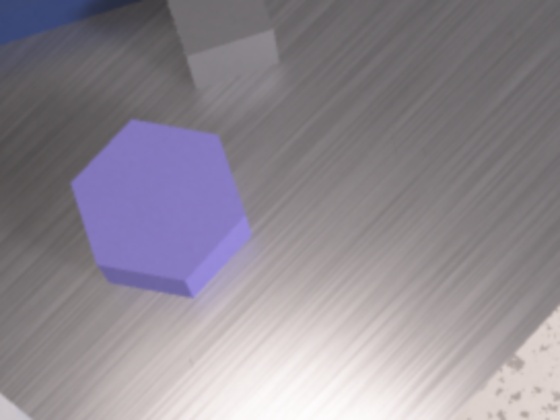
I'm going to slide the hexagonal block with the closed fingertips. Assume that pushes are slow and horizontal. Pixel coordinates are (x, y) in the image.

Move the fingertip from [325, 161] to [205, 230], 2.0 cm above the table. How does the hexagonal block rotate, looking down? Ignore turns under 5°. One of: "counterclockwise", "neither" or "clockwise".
clockwise
